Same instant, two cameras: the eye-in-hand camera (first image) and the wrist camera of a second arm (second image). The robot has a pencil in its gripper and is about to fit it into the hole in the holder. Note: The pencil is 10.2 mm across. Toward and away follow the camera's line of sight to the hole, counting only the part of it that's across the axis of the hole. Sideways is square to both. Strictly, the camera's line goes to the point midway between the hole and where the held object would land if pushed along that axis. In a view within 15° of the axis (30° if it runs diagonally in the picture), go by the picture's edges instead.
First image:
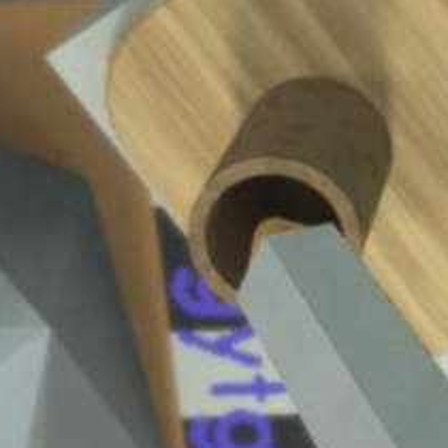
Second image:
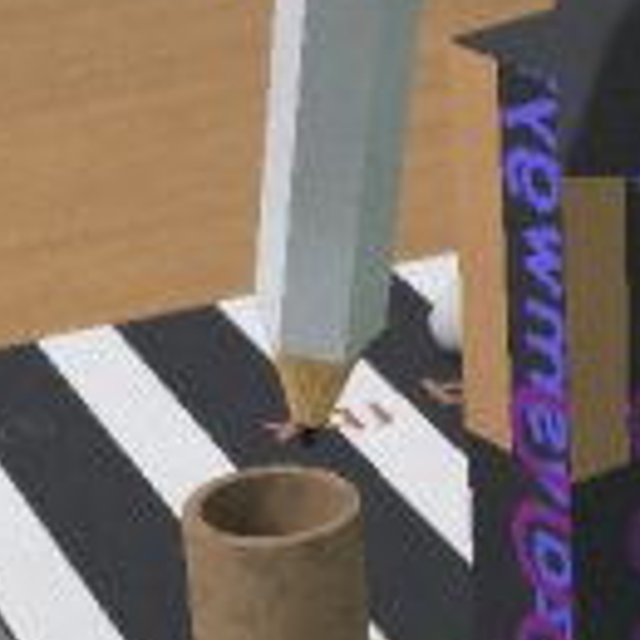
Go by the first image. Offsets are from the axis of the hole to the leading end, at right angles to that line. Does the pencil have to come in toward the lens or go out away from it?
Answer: out
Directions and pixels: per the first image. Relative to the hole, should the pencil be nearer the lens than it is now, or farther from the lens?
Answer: Farther
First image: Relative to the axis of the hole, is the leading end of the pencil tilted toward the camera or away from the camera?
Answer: Away
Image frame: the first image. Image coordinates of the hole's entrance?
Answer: (274, 239)
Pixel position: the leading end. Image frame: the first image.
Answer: (264, 222)
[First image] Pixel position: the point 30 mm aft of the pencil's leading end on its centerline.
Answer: (358, 370)
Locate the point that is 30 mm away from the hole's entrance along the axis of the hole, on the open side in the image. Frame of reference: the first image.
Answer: (199, 400)
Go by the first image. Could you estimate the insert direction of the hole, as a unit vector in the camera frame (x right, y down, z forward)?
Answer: [-0.01, -0.35, 0.94]
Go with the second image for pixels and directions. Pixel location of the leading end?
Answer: (308, 443)
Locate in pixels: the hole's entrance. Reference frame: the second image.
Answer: (270, 504)
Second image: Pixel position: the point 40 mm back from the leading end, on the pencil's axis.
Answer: (343, 52)
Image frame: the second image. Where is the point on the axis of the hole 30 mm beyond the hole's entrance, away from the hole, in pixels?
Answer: (243, 154)
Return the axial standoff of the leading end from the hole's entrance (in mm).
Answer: 5 mm
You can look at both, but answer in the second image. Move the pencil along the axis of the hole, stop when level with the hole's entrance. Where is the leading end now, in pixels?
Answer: (312, 497)
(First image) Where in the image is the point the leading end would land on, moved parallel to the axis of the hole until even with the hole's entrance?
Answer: (275, 200)
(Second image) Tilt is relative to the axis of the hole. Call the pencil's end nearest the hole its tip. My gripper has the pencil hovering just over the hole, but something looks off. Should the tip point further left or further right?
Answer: Further right.
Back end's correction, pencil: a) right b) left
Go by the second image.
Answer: b
